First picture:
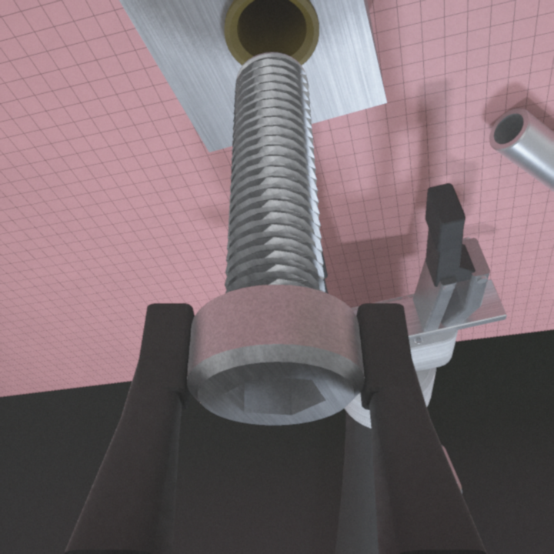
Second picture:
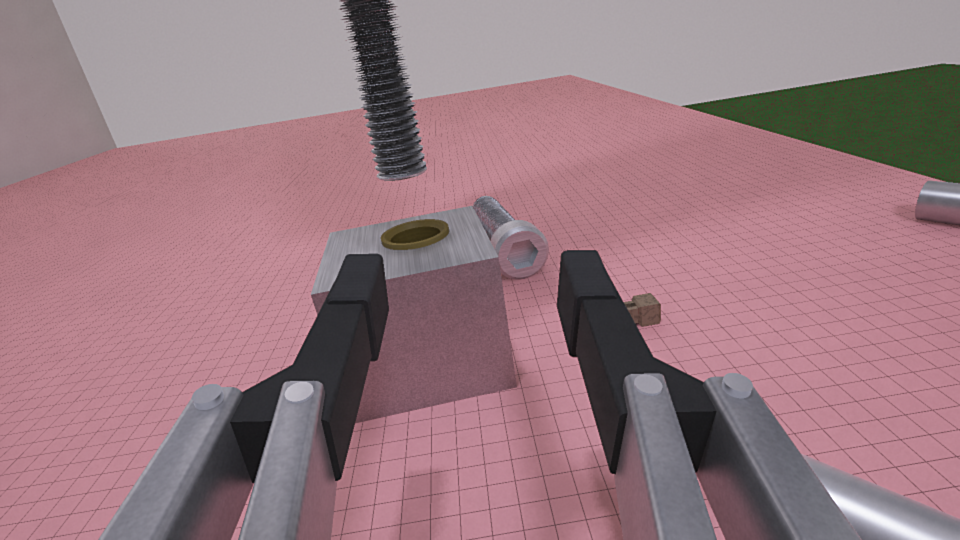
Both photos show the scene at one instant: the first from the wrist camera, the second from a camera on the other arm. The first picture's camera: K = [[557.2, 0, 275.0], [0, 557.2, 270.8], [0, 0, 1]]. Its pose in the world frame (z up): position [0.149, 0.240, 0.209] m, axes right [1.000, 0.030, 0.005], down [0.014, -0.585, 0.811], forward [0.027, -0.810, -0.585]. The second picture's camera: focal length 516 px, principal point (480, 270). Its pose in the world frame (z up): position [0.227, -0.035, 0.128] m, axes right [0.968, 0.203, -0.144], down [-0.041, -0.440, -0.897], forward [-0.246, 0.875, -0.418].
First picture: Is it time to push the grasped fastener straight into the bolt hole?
Yes. It's lined up and straight, so push it straight in.
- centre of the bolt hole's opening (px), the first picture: (271, 34)
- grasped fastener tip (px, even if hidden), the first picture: (271, 83)
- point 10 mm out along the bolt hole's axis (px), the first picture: (271, 54)
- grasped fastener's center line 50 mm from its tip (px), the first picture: (273, 227)
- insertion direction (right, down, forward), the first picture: [0.00, -0.81, 0.59]
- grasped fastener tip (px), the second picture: (402, 174)
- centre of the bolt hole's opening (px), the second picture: (414, 231)
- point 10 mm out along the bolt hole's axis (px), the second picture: (409, 207)
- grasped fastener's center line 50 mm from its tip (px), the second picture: (373, 32)
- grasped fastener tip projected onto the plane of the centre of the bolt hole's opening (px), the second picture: (414, 231)
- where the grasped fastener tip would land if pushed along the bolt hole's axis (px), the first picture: (271, 33)
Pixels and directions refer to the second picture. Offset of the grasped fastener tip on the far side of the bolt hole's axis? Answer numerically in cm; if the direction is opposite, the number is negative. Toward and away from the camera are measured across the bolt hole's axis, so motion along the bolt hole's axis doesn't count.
0.01
